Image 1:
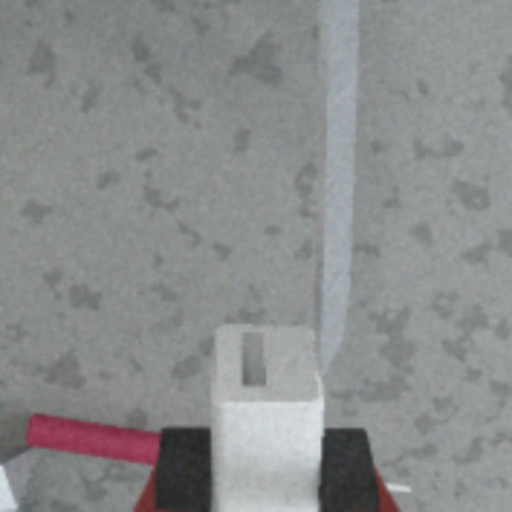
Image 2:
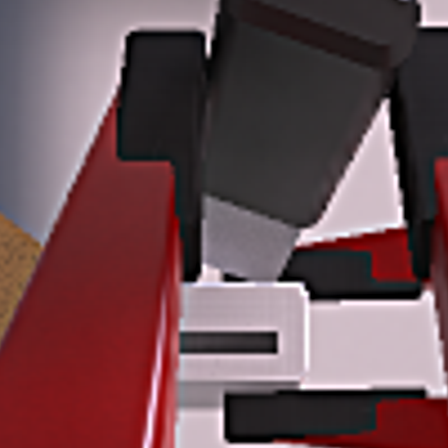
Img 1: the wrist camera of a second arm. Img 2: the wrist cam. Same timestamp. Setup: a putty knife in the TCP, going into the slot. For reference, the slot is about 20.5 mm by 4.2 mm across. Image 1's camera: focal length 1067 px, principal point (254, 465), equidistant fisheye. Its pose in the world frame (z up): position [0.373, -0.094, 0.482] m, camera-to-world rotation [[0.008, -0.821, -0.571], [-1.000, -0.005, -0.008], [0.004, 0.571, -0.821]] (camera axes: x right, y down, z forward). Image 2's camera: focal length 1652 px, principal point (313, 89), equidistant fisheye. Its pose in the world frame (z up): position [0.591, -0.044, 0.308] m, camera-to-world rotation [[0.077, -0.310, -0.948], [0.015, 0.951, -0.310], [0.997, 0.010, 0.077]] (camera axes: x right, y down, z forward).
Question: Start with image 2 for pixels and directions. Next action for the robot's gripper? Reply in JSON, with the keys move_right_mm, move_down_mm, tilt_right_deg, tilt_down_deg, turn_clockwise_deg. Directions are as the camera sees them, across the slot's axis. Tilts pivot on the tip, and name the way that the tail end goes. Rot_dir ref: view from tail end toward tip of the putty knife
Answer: {"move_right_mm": -1.1, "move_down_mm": 13.7, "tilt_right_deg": -3, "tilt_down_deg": -1, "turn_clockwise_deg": -20}
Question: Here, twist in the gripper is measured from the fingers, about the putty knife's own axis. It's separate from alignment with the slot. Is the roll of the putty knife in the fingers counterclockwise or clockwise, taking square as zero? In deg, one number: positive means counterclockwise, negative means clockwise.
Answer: -20
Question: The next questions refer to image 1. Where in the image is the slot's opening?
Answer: (253, 357)
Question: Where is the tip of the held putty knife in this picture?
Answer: (330, 359)
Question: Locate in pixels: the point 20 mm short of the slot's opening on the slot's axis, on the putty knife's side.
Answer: (254, 254)
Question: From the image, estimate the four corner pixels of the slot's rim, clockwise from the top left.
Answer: (241, 332), (264, 332), (266, 386), (241, 385)
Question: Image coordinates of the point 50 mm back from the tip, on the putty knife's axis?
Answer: (338, 87)
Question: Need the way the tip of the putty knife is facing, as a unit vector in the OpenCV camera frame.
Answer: [0.01, 0.80, 0.60]
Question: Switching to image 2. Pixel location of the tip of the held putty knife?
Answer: (229, 271)
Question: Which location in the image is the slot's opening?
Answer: (223, 342)
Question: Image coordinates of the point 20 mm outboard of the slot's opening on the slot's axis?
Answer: (223, 323)
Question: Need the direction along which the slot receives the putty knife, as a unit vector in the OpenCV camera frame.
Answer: [-0.06, 0.32, 0.95]
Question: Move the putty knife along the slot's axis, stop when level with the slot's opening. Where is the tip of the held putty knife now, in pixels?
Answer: (229, 272)
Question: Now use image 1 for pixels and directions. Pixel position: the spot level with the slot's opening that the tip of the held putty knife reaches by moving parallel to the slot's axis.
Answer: (330, 362)
